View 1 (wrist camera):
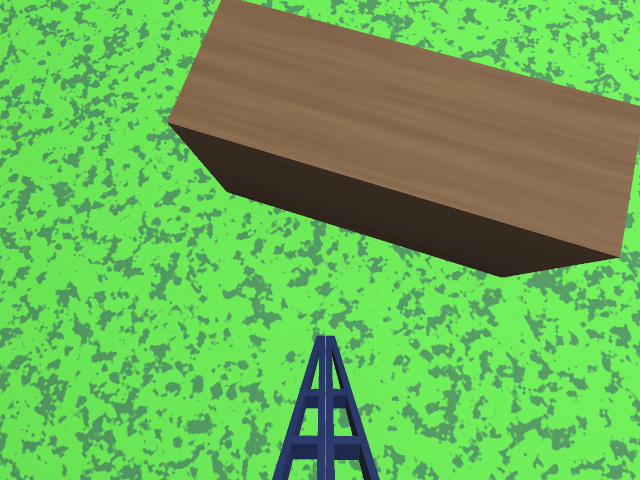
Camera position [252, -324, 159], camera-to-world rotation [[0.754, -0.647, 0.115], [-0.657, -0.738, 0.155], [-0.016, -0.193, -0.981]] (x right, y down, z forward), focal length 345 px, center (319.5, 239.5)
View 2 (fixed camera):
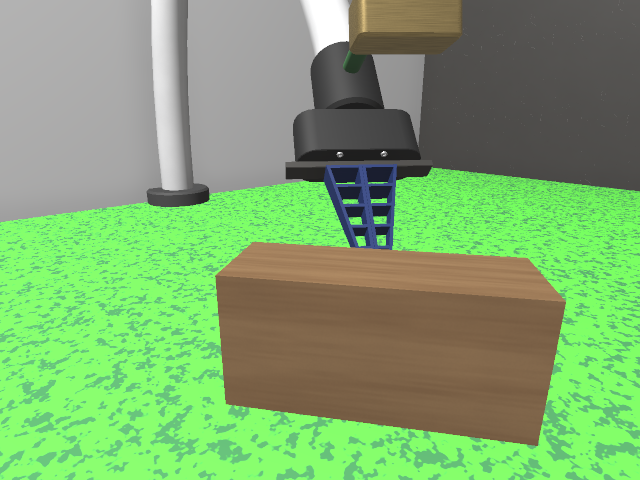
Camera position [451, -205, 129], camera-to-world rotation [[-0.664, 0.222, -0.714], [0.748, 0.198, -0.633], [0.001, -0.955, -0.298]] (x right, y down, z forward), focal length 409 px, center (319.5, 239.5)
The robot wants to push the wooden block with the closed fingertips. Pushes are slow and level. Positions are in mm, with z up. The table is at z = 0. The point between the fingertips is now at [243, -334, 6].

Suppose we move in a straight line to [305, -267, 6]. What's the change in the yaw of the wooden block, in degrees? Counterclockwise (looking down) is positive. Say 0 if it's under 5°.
-31

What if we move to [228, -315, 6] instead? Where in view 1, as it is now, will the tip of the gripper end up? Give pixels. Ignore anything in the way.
[270, 328]
